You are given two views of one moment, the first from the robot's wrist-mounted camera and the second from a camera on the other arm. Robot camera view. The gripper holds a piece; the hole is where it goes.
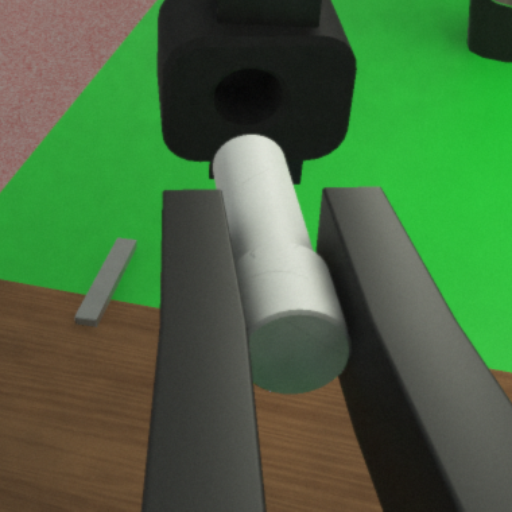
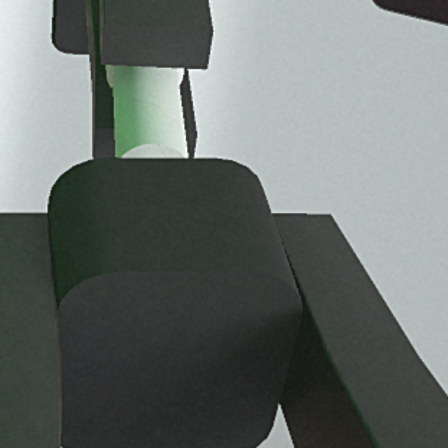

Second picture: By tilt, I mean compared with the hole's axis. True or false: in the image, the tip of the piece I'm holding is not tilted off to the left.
False
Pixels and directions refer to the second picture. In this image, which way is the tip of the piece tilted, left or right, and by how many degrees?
Left, 4.6 degrees
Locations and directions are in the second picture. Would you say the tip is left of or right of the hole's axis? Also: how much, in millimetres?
right, 2.7 mm
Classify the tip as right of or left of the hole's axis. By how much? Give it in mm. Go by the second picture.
right, 2.7 mm
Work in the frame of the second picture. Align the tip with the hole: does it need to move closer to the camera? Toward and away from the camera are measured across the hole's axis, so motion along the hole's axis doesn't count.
yes
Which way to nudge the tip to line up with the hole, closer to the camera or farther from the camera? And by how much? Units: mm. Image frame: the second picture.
closer, 4.3 mm
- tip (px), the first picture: [248, 165]
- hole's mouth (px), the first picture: [248, 101]
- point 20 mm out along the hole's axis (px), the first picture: [262, 162]
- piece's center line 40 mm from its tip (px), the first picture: [287, 324]
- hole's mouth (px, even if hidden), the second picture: [153, 258]
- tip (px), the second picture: [152, 172]
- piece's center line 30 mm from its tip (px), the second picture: [145, 76]
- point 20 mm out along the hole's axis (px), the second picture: [137, 175]
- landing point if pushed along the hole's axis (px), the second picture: [173, 274]
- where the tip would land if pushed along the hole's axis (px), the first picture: [232, 87]
